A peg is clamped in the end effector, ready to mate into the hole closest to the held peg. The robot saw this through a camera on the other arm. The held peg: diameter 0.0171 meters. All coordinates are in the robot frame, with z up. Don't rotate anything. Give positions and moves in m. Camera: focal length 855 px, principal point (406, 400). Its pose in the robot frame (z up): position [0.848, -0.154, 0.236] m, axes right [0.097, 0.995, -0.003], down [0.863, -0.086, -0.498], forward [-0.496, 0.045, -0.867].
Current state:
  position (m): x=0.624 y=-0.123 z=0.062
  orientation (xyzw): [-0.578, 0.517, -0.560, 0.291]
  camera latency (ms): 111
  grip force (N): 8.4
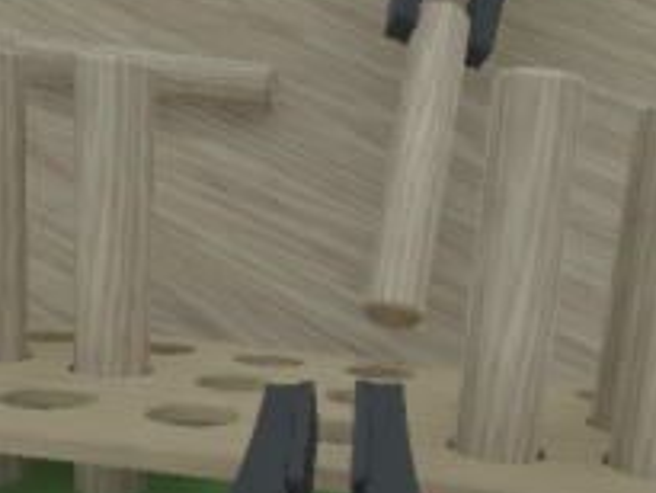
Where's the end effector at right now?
x=0.624 y=-0.123 z=0.062
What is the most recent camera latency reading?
111 ms
